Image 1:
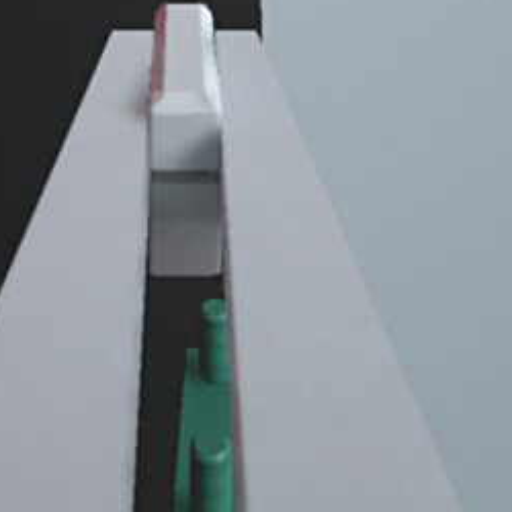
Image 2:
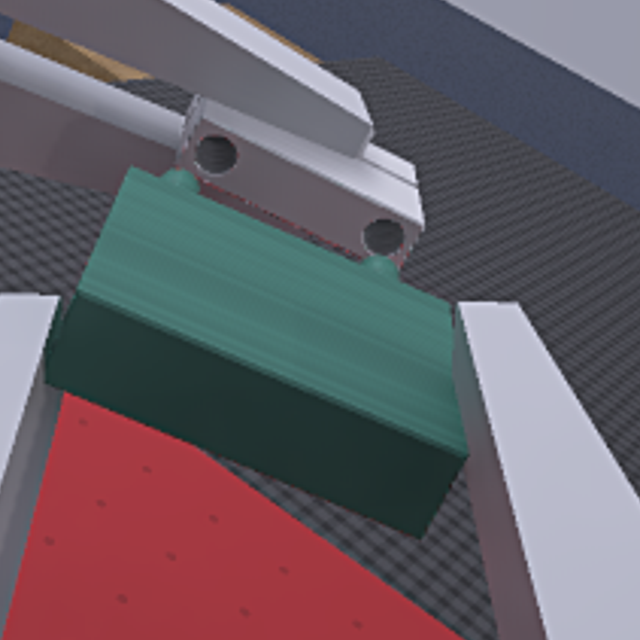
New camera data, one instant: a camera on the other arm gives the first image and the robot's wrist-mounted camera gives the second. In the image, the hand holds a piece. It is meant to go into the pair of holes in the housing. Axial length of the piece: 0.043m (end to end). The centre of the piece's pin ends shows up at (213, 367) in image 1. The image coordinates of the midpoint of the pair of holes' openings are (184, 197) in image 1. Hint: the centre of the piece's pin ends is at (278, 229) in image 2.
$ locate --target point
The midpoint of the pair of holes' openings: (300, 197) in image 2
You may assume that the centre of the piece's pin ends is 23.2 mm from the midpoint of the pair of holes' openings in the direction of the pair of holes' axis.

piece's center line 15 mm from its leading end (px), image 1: (213, 465)
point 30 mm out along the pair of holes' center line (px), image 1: (184, 384)
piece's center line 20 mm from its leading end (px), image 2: (268, 305)
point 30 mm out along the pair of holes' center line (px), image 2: (298, 299)
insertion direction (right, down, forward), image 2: [0.01, -0.27, 0.96]
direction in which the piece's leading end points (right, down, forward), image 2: [0.05, -0.26, 0.97]
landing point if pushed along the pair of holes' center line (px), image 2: (282, 158)
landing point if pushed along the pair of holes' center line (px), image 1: (213, 216)
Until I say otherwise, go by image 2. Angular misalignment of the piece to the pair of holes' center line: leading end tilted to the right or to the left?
right
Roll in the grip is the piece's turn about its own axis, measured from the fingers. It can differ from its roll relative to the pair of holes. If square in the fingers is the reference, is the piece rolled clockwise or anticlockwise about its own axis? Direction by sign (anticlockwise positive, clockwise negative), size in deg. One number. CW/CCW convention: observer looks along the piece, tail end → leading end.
-22
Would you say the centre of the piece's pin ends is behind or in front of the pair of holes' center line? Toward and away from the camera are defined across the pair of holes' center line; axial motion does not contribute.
in front
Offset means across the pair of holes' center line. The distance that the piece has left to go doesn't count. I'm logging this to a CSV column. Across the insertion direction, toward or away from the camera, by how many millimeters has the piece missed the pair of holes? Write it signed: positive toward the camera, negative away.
6.1
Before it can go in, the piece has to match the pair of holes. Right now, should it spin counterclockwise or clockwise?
clockwise
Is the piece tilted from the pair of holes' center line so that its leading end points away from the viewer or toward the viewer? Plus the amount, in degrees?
1 deg away
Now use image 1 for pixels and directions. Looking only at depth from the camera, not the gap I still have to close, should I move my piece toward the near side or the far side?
Toward the far side.
